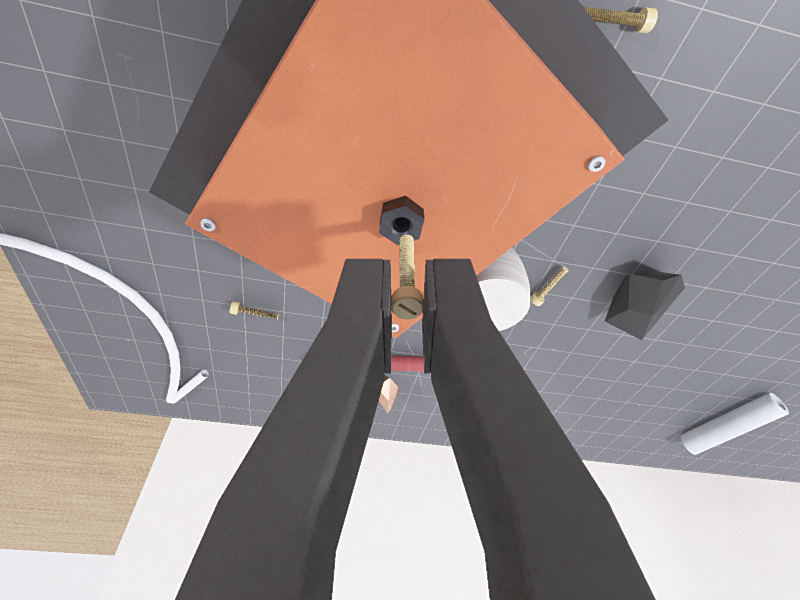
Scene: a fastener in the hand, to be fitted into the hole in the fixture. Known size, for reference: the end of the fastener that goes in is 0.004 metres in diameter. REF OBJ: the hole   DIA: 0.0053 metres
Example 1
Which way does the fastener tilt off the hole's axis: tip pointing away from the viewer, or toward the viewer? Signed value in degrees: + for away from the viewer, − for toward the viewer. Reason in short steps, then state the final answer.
Tip at (406, 240)
20 mm back along its center line: (407, 287)
If it were straight, that would be at (407, 289)
The difference has a component of 1.9 px toward the viewer
At about 2.97 px/mm, that's 1.9 / 2.97 = 0.6 mm
Its tail end leans asin(0.6 / 20) = 2° that way, so its tip points away from the viewer
=> 2

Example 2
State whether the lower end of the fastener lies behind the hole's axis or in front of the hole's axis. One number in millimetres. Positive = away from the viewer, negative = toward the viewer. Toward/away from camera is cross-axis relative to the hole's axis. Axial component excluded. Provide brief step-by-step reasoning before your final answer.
Tip at (406, 240), hole at (401, 226)
Gap along the axis ≈ 5.4 mm
Pushed straight in, it lands at (406, 228)
Its miss has a component of 2.4 px away from the viewer
Scale that way ≈ 2.88 px/mm
Offset = 2.4 / 2.88 = 0.8 mm
=> 0.8
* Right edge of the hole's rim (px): (410, 226)
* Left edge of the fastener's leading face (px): (399, 240)
